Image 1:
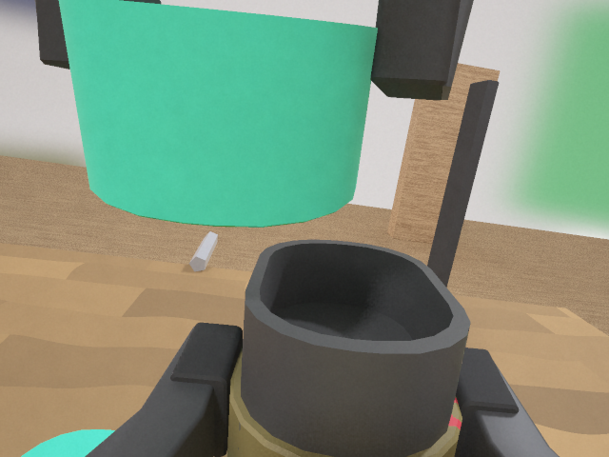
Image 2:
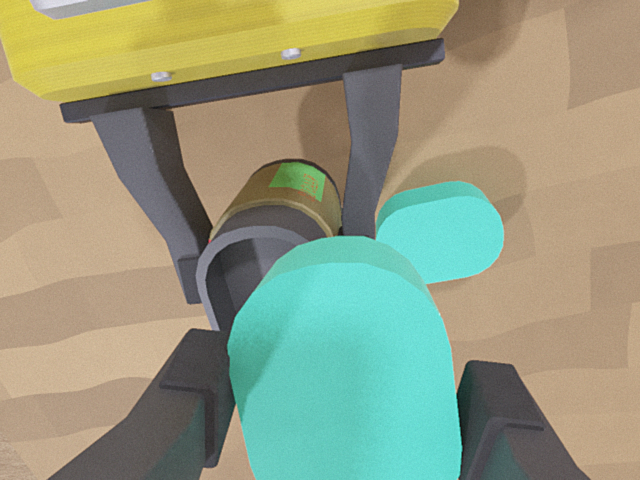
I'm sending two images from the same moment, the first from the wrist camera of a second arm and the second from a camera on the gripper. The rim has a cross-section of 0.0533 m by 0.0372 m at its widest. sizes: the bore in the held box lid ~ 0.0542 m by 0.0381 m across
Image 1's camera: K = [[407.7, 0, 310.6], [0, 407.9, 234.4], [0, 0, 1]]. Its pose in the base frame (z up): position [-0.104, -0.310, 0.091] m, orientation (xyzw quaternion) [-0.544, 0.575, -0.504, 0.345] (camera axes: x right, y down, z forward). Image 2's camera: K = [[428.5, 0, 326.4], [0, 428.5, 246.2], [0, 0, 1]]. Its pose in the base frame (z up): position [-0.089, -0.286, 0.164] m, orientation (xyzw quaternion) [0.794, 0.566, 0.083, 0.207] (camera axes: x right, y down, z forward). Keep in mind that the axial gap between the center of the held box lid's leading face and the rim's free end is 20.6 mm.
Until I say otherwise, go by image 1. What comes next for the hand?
Tilt the held box lid's rear end 11.7° away from the camera, pivoting on its leading end. Shift the held box lid 22.0 mm right and 1.4 mm towards the camera. Then push it straight on.
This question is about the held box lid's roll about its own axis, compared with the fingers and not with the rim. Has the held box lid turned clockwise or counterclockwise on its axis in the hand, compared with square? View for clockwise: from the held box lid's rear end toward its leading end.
counterclockwise
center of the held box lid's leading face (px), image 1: [241, 159]
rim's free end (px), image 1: [349, 278]
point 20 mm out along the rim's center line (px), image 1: [362, 174]
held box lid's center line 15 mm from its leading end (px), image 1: [242, 70]
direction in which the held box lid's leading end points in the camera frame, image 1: [-0.09, 0.89, 0.45]
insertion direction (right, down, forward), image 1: [-0.09, 0.96, 0.26]
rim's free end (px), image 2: [270, 312]
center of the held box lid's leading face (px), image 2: [348, 352]
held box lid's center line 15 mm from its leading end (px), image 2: [346, 387]
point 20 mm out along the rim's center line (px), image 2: [257, 358]
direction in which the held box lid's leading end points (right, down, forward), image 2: [0.08, -0.22, 0.97]
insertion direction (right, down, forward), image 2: [0.04, -0.41, 0.91]
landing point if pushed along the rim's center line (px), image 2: [348, 305]
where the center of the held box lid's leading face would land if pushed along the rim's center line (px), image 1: [236, 267]
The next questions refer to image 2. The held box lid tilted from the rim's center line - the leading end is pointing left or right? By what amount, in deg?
3.6° right
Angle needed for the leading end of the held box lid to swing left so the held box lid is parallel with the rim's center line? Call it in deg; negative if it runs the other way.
3.6
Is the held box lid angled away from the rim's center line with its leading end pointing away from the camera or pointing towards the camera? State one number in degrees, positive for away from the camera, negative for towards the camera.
11.2
